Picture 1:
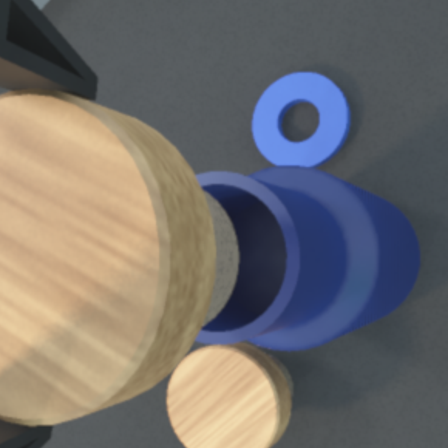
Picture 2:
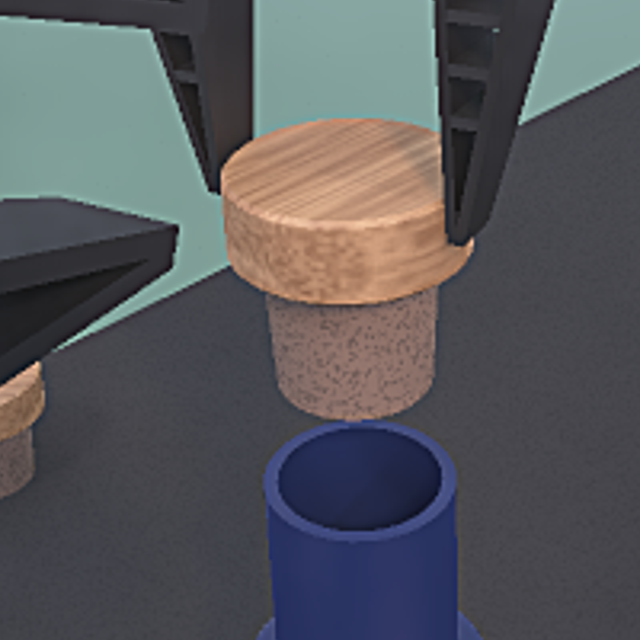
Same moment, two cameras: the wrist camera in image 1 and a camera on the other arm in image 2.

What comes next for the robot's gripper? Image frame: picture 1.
It's lined up and straight, so slide it straight in.
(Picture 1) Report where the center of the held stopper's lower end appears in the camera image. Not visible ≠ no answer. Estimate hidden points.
(164, 258)
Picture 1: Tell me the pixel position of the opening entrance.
(214, 258)
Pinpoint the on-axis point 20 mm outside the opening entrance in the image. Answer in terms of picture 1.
(175, 258)
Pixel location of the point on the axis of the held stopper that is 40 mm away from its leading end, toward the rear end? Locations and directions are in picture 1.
(36, 258)
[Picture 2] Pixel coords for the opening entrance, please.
(359, 476)
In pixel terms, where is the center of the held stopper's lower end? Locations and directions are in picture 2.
(355, 374)
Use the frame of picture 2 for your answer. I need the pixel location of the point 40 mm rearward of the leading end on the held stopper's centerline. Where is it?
(347, 188)
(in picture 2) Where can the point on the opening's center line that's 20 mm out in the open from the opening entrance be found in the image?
(356, 393)
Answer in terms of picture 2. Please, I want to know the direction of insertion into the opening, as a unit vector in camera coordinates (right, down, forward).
[0.05, 0.91, 0.42]
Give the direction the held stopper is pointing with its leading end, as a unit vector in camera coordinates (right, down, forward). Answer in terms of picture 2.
[0.05, 0.91, 0.42]
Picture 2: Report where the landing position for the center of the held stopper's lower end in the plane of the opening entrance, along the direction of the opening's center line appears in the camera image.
(359, 476)
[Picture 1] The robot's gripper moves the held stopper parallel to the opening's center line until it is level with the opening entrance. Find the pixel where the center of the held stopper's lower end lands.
(214, 258)
